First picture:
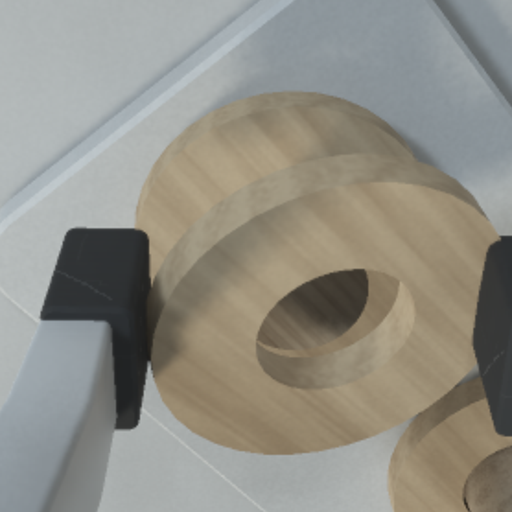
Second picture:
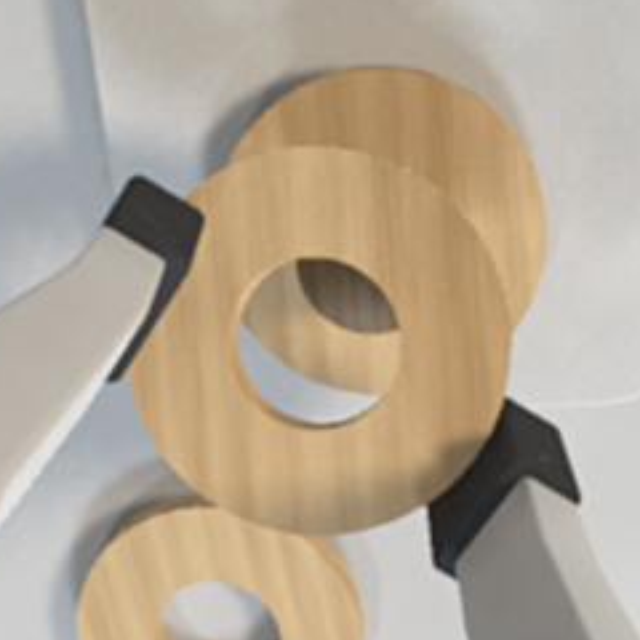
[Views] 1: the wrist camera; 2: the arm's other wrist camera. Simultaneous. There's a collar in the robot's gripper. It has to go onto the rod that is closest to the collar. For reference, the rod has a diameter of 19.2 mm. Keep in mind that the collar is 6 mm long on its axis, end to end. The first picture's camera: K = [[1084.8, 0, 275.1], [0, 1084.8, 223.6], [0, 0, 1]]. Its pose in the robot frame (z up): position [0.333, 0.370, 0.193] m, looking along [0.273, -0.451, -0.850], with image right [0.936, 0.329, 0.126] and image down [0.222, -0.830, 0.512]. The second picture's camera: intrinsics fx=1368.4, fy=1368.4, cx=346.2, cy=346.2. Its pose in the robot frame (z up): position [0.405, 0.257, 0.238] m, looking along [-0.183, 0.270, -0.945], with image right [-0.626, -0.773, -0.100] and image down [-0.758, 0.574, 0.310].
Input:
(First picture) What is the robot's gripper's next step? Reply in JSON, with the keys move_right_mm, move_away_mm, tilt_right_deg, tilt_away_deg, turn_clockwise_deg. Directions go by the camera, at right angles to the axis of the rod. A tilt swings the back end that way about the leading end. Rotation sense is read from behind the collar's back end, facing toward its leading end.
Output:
{"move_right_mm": -2.6, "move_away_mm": 7.4, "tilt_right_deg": -5, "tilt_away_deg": -11, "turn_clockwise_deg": 0}
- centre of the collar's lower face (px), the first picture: (323, 300)
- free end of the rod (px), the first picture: (301, 295)
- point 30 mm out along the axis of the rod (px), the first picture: (339, 442)
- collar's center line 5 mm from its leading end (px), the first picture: (334, 328)
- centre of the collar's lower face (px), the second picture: (321, 338)
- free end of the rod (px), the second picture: (370, 262)
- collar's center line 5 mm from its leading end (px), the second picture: (314, 343)
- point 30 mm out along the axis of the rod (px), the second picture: (346, 334)
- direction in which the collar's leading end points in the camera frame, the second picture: [0.13, -0.11, 0.99]
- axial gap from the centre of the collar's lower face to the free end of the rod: 13 mm
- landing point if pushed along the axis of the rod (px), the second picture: (332, 309)
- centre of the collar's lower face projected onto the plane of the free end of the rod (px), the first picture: (307, 247)
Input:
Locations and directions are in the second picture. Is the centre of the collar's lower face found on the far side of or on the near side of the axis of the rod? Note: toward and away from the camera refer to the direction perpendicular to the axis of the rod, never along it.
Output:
far side
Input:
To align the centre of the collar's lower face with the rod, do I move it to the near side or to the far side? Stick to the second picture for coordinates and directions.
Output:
near side
